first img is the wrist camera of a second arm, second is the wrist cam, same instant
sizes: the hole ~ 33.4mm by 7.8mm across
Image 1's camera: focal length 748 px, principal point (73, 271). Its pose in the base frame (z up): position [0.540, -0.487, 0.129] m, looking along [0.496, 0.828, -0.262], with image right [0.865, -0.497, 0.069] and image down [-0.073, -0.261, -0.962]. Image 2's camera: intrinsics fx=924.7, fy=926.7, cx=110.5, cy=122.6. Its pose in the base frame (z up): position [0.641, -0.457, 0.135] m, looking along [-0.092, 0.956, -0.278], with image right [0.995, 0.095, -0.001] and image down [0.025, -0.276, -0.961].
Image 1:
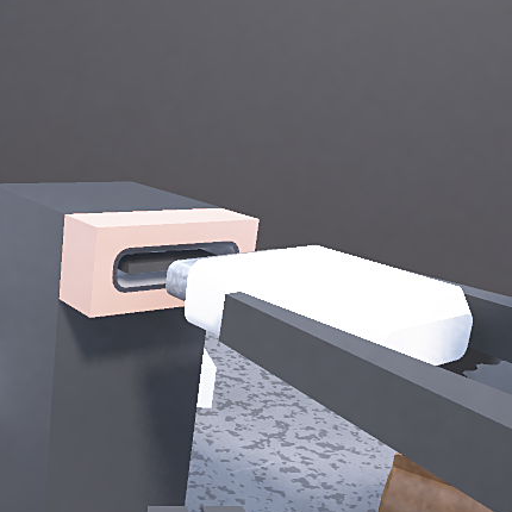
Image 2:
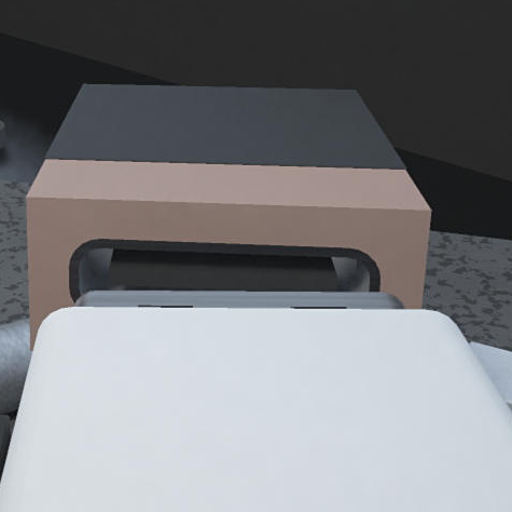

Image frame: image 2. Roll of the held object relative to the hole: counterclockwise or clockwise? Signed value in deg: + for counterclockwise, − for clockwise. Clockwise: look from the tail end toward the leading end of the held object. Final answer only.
1
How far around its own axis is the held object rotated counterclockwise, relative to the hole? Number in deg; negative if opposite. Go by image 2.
1
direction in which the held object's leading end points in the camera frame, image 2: [0.05, -0.28, 0.96]
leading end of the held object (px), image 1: (226, 270)
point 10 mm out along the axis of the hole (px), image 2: (223, 325)
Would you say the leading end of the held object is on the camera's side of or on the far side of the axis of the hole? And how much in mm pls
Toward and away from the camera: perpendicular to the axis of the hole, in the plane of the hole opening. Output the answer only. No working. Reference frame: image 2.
camera's side, 2 mm
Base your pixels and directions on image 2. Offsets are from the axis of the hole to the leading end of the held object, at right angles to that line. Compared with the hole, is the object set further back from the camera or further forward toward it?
Further forward
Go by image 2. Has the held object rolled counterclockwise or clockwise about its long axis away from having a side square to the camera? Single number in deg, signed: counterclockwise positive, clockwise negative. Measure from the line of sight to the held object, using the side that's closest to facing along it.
-10
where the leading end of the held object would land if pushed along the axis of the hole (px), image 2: (233, 263)
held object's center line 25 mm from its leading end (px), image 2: (265, 488)
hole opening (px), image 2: (221, 283)
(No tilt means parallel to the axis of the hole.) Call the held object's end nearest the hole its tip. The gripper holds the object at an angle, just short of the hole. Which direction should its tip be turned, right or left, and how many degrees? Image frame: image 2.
Right, 3 degrees
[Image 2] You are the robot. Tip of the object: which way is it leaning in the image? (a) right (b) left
b
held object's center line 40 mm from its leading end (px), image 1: (393, 332)
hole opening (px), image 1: (178, 265)
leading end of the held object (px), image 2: (237, 323)
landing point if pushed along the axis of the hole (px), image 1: (184, 254)
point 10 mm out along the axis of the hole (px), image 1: (207, 277)
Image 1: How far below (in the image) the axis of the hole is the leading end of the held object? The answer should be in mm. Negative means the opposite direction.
-3
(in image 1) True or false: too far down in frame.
False
